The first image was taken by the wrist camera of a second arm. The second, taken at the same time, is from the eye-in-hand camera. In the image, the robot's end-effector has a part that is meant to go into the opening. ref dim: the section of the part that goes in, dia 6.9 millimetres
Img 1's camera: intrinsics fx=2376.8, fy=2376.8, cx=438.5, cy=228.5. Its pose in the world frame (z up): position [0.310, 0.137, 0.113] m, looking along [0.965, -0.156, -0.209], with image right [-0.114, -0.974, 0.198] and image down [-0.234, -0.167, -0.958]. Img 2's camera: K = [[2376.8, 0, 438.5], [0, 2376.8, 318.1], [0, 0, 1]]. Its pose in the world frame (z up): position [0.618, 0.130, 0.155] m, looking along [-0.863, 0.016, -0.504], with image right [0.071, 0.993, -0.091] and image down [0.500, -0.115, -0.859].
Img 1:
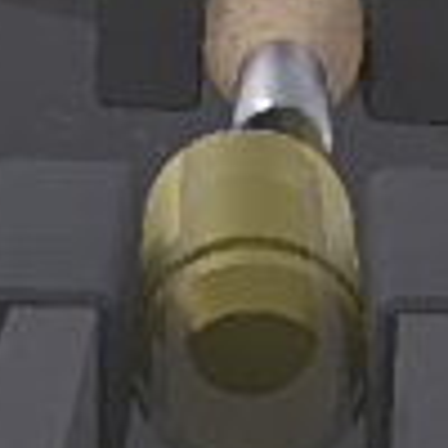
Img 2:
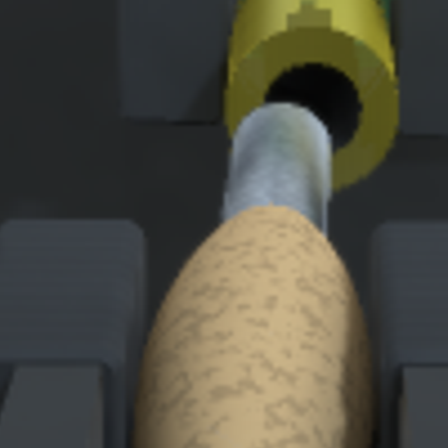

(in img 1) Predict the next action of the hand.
Swing the part's tail end 4 degrees towards the camera, pivoting on its tip. Shift the part 2 mm left and 1 mm away from the camera. Then push it straight in.
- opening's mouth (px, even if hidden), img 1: (248, 226)
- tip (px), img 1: (280, 147)
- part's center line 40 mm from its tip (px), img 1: (283, 22)
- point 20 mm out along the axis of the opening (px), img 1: (244, 124)
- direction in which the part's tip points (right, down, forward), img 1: [0.06, 0.30, -0.95]
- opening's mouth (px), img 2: (312, 110)
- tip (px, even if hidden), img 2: (282, 144)
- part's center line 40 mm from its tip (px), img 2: (254, 416)
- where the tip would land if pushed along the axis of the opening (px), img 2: (282, 95)
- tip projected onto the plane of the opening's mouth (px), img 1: (284, 210)
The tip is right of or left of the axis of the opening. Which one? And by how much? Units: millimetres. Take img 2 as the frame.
left, 2 mm
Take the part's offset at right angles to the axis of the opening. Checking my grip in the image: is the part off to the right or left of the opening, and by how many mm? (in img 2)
Left, 2 mm
